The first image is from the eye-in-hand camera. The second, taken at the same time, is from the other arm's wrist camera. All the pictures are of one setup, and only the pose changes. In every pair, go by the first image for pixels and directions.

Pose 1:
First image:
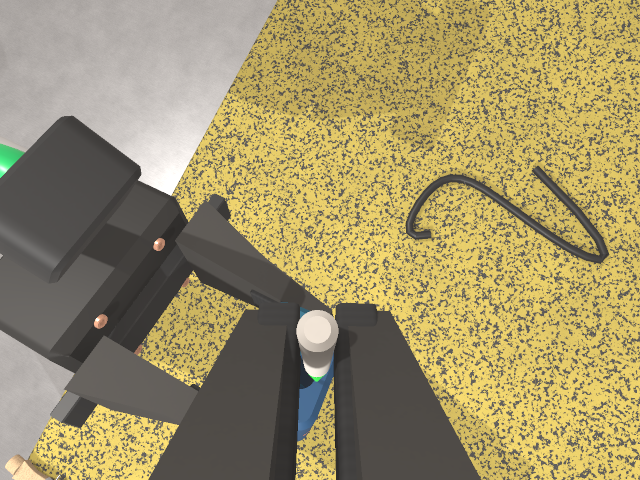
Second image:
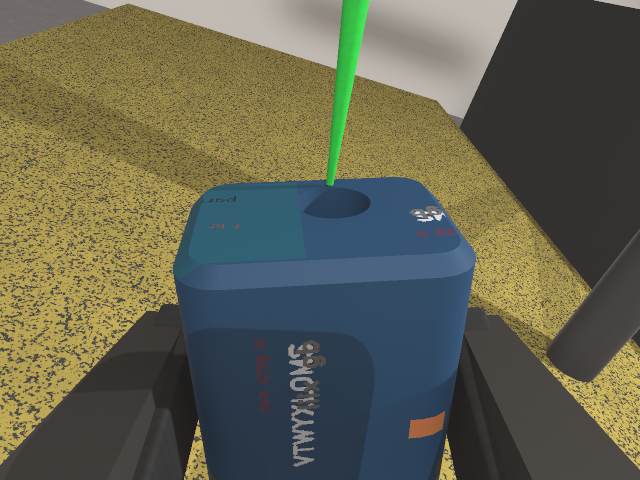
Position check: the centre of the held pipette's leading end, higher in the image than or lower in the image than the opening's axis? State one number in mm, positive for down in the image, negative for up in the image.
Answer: 2
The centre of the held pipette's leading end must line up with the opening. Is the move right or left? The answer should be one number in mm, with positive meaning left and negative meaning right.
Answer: 5
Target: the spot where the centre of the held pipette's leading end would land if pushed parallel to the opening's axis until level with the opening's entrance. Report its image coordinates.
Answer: (316, 380)
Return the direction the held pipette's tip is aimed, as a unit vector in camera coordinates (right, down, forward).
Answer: [-0.01, 0.33, 0.94]
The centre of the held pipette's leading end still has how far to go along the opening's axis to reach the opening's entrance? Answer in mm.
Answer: 0 mm

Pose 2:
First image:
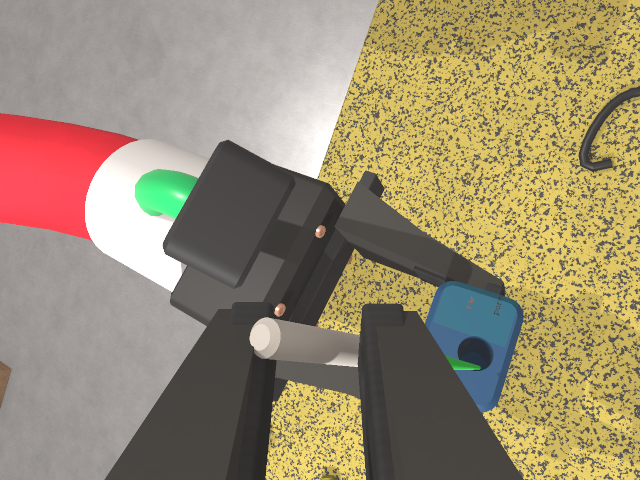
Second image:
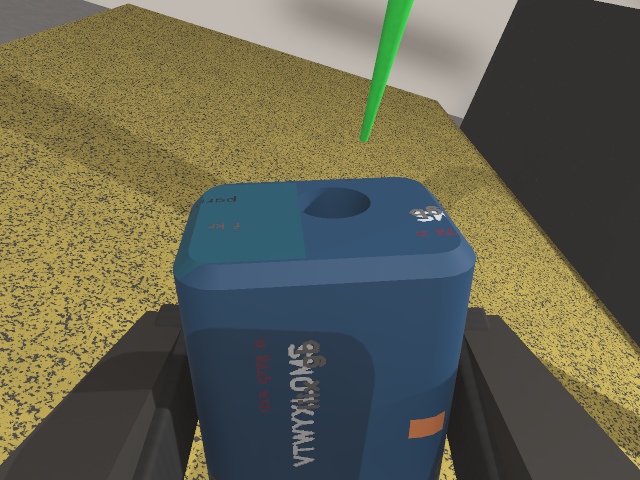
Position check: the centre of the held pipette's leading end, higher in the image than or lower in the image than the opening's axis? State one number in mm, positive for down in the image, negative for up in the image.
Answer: 5
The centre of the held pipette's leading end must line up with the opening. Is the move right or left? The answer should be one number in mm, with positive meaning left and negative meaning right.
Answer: 0
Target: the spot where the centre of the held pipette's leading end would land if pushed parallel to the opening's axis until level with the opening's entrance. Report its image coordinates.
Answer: (477, 369)
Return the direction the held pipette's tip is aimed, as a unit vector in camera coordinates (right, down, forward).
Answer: [0.56, 0.24, 0.79]
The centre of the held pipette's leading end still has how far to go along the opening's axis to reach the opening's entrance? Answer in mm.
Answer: 8 mm

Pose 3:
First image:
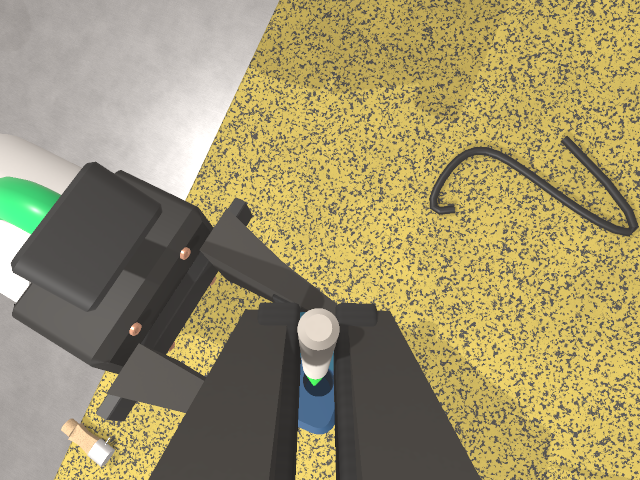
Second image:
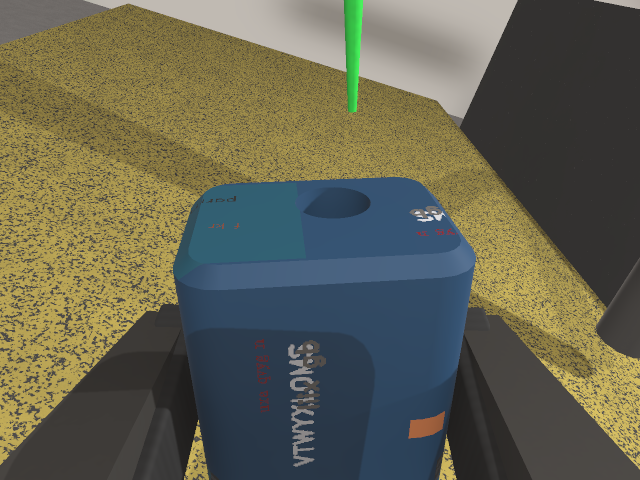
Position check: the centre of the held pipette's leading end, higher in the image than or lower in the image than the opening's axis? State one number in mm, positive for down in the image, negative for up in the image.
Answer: 2
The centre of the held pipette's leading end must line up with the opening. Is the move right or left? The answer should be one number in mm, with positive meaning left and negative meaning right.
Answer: -1
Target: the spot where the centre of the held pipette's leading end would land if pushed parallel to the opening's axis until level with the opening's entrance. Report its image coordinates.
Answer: (314, 386)
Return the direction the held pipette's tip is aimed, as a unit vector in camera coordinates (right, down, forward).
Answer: [-0.02, 0.35, 0.94]
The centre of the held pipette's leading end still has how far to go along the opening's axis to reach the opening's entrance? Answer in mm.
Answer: 13 mm
